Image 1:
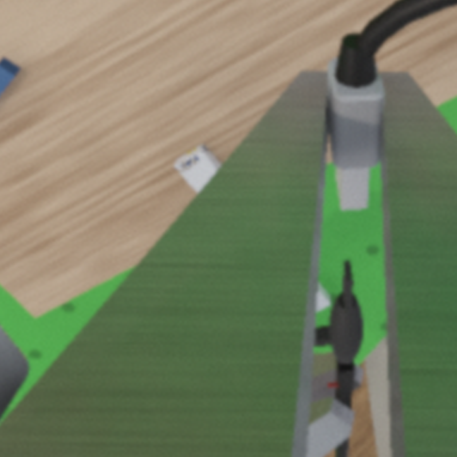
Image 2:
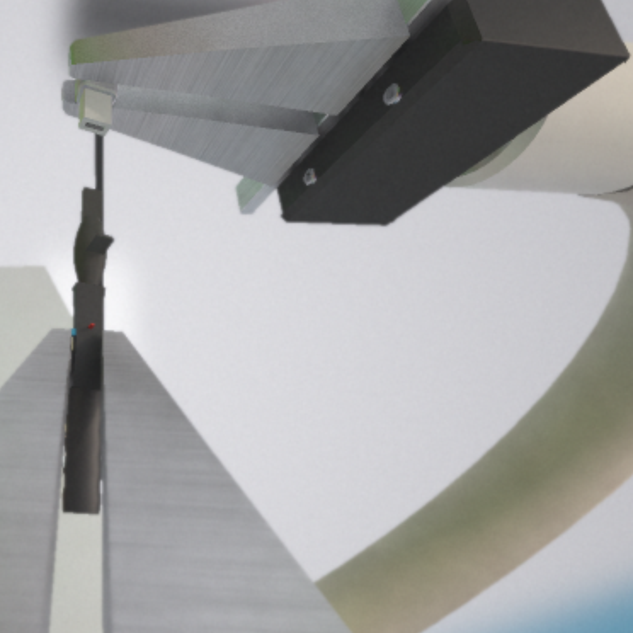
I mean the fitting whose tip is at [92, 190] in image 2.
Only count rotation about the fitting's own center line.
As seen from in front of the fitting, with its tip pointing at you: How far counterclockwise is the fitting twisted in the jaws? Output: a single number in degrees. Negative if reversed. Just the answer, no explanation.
19
